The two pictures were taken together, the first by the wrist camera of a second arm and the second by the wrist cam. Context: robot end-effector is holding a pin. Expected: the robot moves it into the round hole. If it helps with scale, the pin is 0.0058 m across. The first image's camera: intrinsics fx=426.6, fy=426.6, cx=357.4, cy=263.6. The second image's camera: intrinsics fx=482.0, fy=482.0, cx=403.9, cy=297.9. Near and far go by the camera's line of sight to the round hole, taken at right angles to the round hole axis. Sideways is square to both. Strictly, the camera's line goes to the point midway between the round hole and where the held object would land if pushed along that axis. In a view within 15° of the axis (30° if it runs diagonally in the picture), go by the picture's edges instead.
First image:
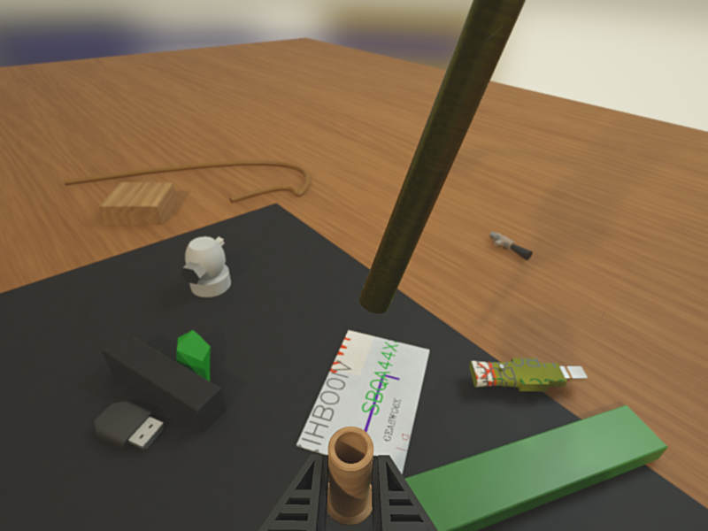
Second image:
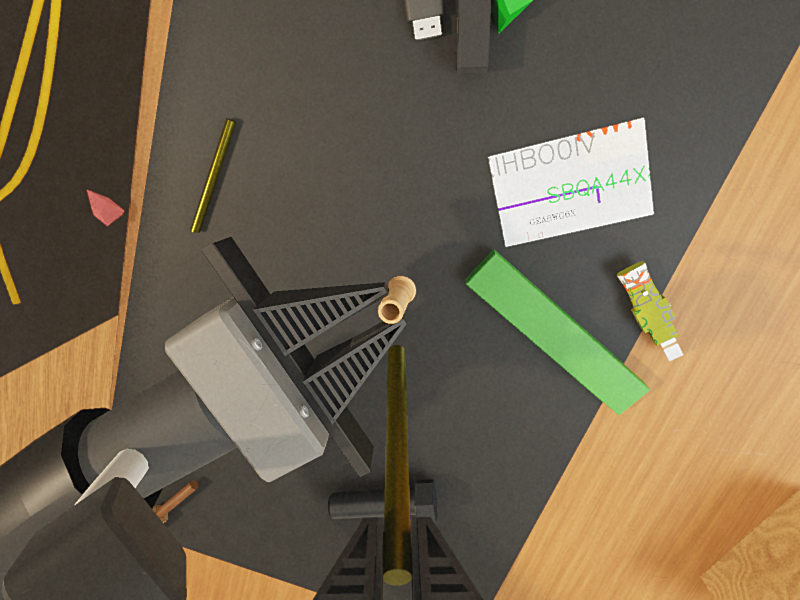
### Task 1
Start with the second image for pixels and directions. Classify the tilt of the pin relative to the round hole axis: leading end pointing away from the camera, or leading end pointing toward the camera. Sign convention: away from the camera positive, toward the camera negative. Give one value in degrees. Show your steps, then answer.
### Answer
Leading end at [396, 352]
50 mm back along its center line: [397, 479]
If it were straight, that would be at [360, 447]
The difference has a component of 19.2 px away from the camera
At about 3.43 px/mm, that's 19.2 / 3.43 = 5.6 mm
Its tail end leans asin(5.6 / 50) = 6° that way, so its leading end points toward the camera
Final answer: -6

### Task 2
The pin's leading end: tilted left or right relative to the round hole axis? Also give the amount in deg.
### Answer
Left, 13°

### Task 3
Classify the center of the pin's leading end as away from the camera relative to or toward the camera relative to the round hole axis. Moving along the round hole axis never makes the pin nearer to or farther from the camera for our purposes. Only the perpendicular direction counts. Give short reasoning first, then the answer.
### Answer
The second image: leading end at [396, 352], round hole at [390, 312]
The first image: leading end at [374, 302], round hole at [350, 446]
Let g be the gap along the axis, d the offset away from the second image's camera, and s the offset to the right in the second image
s ≈ 7.8 mm
In the second image it looks 10.8 mm out along the axis: 0.41 g + 0.91 d - 0.05 s = 10.8
In the first image it looks 24.6 mm out along the axis: 0.45 g - 0.7 d + 0.55 s = 24.6
Solving: g = 37.8 mm, d = -4.7 mm
Final answer: Toward
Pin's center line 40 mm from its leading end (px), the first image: [464, 82]
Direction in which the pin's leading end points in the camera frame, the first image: [-0.27, 0.77, 0.58]
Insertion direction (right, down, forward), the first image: [-0.03, 0.77, 0.64]
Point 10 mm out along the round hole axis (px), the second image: [385, 321]
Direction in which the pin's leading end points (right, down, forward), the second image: [-0.02, -0.51, 0.86]
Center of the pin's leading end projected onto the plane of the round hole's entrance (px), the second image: [412, 310]
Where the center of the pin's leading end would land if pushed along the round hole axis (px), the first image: [365, 413]
